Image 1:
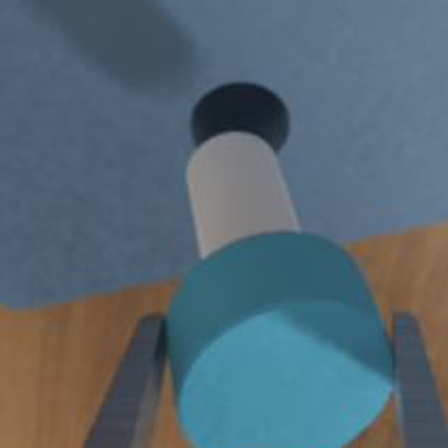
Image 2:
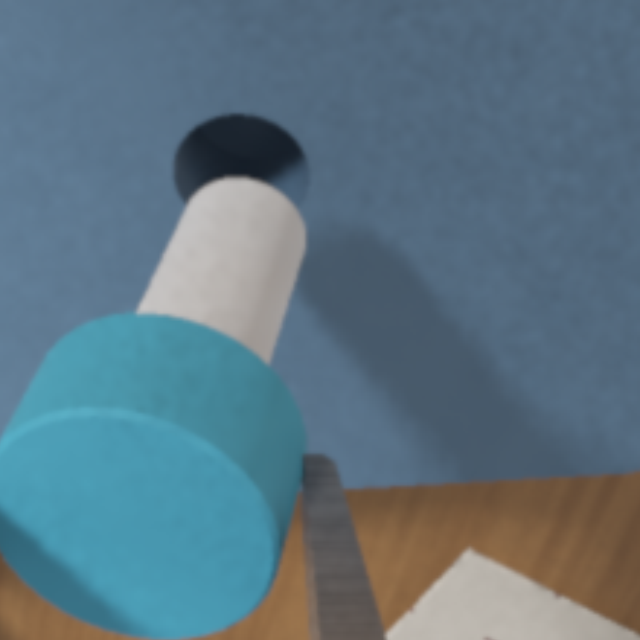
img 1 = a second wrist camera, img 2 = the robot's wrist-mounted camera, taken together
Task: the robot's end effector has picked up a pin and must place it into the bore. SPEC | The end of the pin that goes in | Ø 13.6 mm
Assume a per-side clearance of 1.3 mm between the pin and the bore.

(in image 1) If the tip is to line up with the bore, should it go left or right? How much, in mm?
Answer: right, 2 mm

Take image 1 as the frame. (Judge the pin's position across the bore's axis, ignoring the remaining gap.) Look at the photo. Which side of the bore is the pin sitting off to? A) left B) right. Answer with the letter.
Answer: A

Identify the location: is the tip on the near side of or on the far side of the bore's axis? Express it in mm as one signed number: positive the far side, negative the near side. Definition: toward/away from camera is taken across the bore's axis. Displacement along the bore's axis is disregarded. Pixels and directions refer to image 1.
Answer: 0

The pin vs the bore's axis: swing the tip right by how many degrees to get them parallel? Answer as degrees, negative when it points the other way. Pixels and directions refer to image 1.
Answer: 7
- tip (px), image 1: (232, 171)
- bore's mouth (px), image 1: (240, 125)
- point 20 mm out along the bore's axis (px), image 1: (244, 198)
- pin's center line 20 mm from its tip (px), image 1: (253, 254)
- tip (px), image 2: (244, 232)
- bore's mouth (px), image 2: (241, 174)
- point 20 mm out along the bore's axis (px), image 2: (222, 273)
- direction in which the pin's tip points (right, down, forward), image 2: [0.21, -0.47, 0.86]
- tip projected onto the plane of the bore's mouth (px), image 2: (254, 173)
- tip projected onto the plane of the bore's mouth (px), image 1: (230, 127)

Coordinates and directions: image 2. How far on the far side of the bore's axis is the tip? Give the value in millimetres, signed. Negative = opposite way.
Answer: 0

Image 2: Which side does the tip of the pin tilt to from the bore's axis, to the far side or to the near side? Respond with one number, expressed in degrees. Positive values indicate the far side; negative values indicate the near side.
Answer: -1

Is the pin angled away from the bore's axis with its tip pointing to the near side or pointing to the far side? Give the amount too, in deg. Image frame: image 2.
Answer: near side, 1 deg
